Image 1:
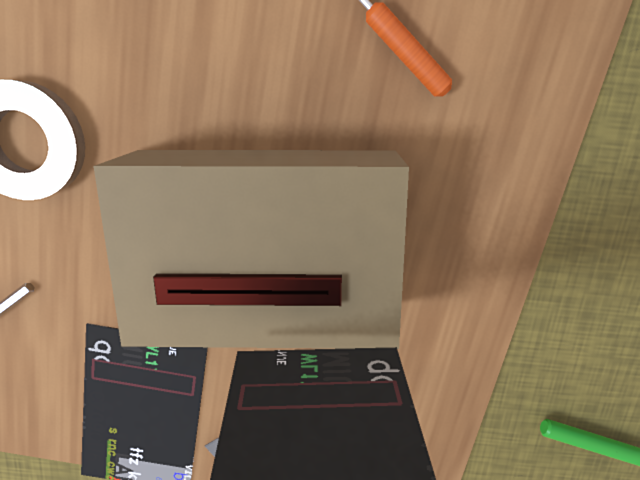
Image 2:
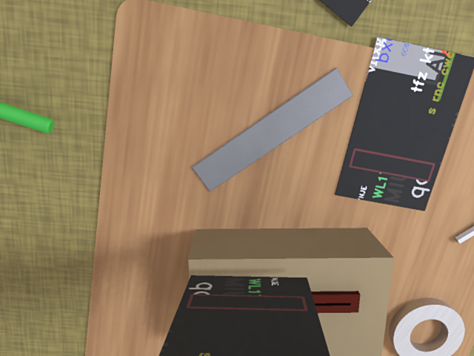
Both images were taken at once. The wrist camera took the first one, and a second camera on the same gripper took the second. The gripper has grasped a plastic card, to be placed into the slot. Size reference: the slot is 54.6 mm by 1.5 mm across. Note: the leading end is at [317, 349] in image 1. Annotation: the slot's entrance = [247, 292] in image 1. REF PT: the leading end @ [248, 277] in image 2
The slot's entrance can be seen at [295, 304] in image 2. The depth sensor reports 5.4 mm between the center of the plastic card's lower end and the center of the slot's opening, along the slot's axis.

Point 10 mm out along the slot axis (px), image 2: [299, 317]

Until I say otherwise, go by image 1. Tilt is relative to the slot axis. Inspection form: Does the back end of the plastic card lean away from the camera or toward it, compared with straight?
The back end leans 3° away from the camera.

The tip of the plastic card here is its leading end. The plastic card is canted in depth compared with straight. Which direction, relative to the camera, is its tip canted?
Toward the camera

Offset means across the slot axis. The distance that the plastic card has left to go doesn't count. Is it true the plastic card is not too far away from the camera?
No

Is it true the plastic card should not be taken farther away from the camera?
Yes

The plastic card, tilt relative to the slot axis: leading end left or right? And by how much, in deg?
Left, 4°

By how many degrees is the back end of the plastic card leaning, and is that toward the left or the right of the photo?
4°, toward the right.
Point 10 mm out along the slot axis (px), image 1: [242, 305]
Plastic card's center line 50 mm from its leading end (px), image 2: [244, 347]
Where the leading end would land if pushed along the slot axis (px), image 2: [248, 271]

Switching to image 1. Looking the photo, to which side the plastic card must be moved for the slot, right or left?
Left

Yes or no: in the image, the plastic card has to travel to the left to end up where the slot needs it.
Yes
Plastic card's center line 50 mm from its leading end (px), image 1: [322, 471]
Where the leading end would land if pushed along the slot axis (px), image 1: [318, 341]
